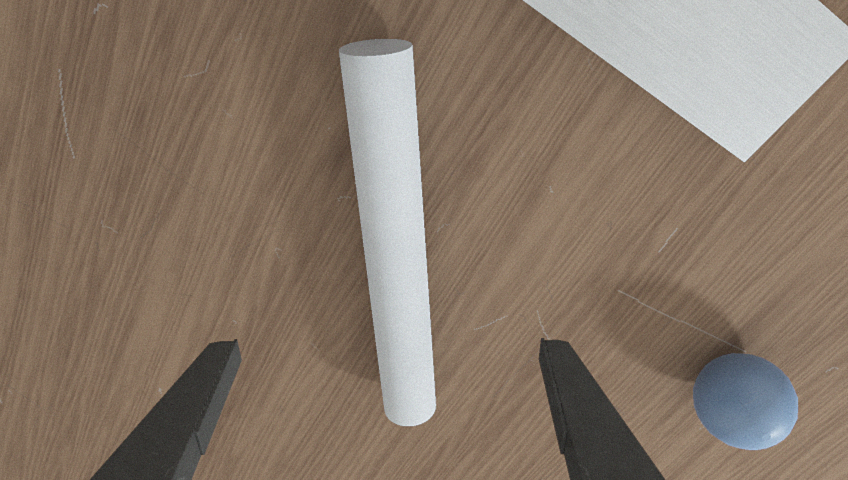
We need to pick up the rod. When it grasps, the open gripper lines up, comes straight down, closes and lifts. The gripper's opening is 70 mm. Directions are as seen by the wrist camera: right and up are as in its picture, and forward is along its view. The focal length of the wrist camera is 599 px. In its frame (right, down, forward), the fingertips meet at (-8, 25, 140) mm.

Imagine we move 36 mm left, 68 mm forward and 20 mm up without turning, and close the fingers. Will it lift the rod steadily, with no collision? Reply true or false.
false
